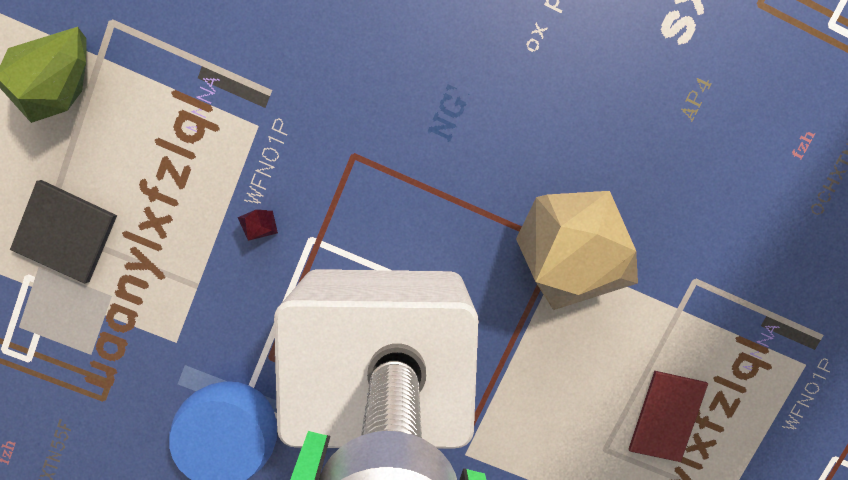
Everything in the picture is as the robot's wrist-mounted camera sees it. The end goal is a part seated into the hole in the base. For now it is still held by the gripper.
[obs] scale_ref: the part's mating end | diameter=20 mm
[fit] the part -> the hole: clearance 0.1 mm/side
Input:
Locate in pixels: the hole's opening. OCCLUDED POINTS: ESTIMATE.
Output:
(396,375)
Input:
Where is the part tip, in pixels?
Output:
(394,383)
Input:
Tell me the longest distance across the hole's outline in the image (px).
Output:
49 px
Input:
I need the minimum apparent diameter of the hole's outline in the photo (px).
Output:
46 px
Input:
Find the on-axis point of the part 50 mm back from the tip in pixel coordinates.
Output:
(390,456)
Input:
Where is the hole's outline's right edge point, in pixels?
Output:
(421,376)
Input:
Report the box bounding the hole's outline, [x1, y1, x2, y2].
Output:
[372, 352, 421, 398]
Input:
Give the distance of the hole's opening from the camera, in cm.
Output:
21.7 cm
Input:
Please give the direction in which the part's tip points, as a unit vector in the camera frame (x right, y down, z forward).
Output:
[-0.03, -0.16, 0.99]
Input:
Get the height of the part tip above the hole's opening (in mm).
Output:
6.7 mm
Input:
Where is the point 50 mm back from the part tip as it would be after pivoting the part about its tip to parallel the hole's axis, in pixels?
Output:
(389,457)
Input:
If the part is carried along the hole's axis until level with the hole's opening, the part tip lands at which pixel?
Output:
(394,376)
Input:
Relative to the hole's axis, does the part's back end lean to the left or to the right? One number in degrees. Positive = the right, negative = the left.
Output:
0.4
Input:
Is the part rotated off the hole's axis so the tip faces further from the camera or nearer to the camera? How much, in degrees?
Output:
further, 0.4°
